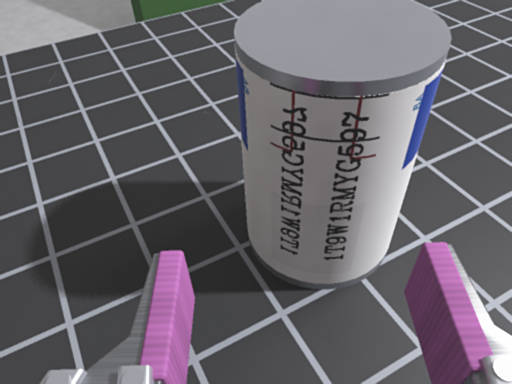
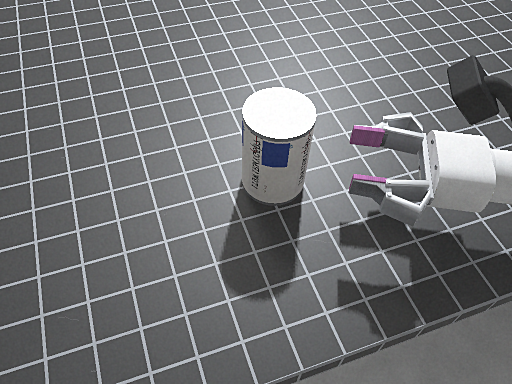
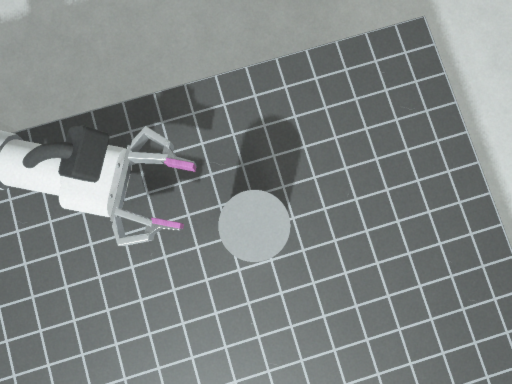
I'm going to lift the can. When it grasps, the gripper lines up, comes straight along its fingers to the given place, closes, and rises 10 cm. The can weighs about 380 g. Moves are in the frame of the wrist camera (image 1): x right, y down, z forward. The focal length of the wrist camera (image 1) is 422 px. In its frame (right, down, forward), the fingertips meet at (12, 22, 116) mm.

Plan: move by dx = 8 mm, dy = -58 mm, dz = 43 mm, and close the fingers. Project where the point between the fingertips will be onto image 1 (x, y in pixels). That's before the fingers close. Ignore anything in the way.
(310, 95)

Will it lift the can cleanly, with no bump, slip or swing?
No.
